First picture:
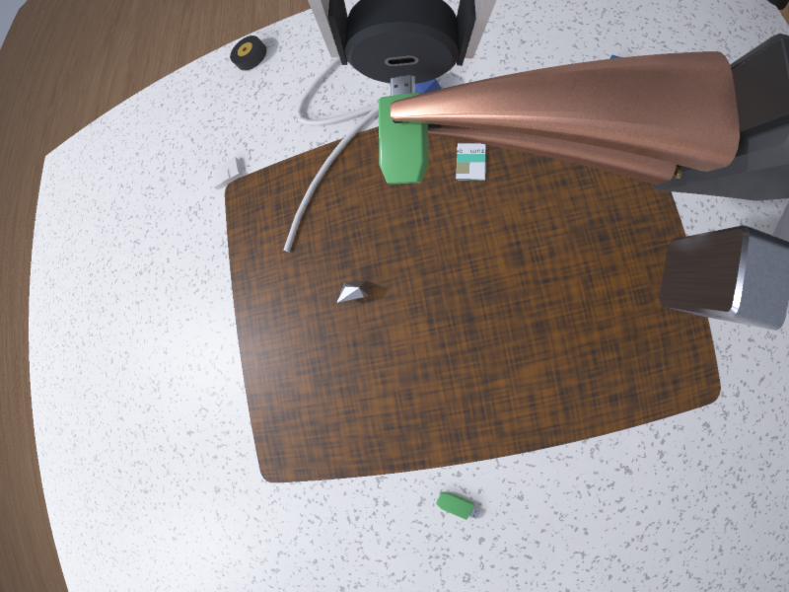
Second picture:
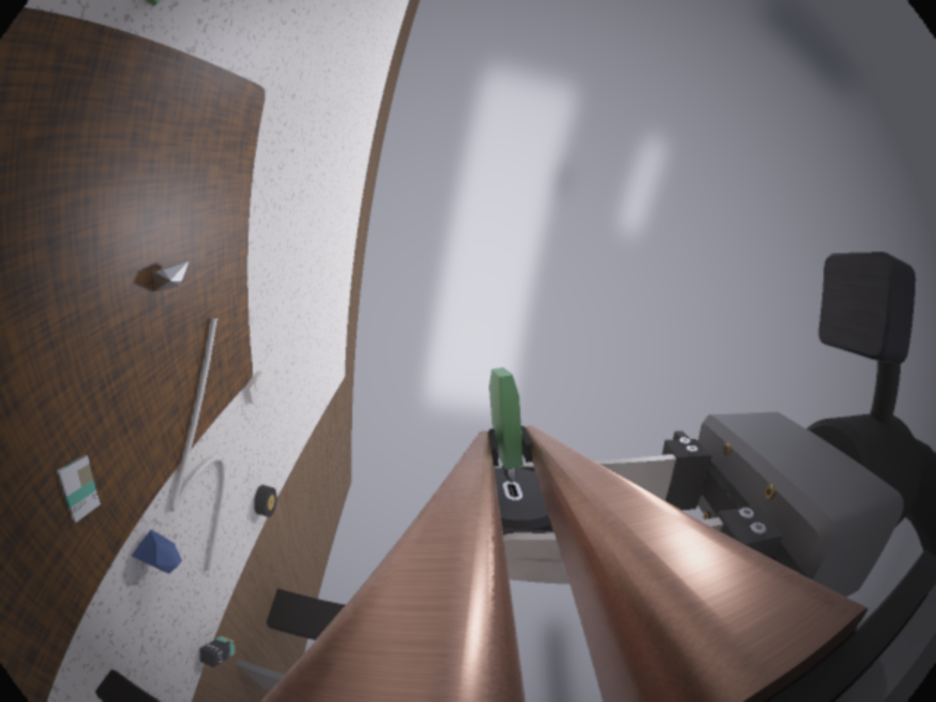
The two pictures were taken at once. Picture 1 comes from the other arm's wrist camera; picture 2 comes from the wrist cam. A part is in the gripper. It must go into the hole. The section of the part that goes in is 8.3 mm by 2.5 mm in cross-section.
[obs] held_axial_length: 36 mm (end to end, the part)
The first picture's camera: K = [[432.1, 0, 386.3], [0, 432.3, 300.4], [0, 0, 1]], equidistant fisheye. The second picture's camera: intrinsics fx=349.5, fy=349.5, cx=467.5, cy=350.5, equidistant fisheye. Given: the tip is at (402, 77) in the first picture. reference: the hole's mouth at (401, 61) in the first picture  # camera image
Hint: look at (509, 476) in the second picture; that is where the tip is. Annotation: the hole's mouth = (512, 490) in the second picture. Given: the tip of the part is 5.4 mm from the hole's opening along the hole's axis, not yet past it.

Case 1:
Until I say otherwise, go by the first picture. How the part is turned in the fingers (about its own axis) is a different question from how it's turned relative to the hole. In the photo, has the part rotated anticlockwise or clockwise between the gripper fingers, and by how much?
It has rotated 10° anticlockwise between the fingers.
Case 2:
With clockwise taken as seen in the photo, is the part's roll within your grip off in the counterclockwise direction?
Yes
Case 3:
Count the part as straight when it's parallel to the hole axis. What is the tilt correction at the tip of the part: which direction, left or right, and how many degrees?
Right, 2°
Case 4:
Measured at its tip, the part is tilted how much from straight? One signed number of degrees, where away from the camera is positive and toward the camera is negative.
-10°
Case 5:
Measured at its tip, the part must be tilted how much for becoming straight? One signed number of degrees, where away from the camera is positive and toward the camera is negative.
+10°
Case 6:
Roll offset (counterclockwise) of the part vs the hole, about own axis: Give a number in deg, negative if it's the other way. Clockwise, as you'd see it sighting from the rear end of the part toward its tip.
7
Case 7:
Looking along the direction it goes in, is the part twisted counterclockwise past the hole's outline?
Yes.
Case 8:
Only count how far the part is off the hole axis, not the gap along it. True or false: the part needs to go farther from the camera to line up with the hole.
False
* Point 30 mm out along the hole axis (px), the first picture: (399, 142)
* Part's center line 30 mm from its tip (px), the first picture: (403, 165)
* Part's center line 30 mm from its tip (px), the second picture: (503, 390)
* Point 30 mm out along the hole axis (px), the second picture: (524, 406)
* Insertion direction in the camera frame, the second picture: [-0.08, 0.98, 0.18]
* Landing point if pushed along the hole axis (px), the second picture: (507, 490)
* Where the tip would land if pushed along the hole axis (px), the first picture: (402, 63)
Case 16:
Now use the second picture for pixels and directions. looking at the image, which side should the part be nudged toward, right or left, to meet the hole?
right
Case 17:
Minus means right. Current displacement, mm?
1.8 mm
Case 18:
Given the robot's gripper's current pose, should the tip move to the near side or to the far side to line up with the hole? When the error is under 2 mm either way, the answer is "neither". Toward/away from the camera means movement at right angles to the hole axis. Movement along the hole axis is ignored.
neither
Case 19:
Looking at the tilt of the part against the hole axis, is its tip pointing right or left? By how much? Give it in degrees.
Right, 10 deg
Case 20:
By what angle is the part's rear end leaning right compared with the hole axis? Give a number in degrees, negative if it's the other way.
-10
